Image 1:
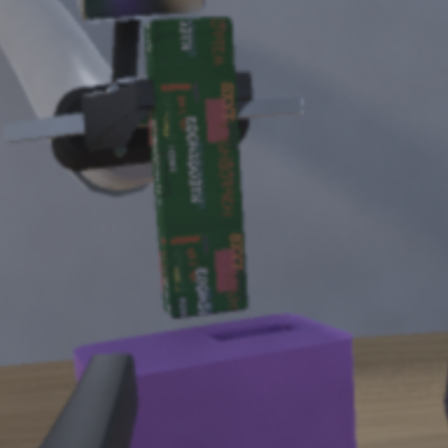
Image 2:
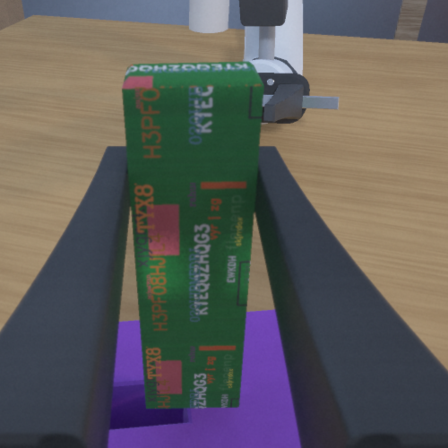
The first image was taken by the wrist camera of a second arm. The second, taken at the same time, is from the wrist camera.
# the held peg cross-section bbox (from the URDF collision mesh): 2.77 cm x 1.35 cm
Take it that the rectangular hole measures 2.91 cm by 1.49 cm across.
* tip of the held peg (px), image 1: (205, 311)
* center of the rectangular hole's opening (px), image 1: (252, 330)
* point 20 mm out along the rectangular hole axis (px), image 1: (248, 275)
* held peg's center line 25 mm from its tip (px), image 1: (200, 241)
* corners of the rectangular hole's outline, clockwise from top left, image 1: (207, 333), (281, 321), (297, 328), (221, 340)
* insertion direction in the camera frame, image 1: [0.08, 0.95, 0.30]
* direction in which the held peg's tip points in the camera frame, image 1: [0.05, 0.94, 0.33]
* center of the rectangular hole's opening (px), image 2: (141, 402)
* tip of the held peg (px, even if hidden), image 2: (191, 390)
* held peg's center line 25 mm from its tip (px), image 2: (191, 333)
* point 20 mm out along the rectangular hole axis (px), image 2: (138, 363)
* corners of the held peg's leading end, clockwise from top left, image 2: (151, 375), (230, 374), (234, 406), (150, 407)
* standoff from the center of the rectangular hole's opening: 9 mm
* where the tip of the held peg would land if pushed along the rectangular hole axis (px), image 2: (191, 407)
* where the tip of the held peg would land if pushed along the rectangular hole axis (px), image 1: (208, 336)

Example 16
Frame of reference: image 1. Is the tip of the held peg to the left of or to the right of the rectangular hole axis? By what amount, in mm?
16 mm left

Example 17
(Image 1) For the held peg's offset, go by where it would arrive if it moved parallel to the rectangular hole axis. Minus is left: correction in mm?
16 mm

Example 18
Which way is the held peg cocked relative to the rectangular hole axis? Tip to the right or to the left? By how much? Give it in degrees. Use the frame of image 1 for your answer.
1° left

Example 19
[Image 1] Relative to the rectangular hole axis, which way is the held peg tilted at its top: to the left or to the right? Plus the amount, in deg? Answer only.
1° right

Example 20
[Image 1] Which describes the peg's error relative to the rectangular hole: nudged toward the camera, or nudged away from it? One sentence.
It's nudged toward the camera.

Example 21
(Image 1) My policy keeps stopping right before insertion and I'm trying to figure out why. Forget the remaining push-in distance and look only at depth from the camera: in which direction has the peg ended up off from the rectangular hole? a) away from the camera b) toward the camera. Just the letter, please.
b

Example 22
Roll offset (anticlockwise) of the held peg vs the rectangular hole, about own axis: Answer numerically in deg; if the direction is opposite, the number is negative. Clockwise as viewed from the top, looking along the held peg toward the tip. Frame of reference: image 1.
-5

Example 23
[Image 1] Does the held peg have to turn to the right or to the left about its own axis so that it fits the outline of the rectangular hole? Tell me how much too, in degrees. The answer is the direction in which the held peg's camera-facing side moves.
5° right

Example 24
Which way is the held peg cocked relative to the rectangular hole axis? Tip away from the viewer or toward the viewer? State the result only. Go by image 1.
away

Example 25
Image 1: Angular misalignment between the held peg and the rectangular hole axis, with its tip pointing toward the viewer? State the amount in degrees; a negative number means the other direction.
-2

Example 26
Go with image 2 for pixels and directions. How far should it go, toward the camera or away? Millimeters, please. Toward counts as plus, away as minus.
-2 mm
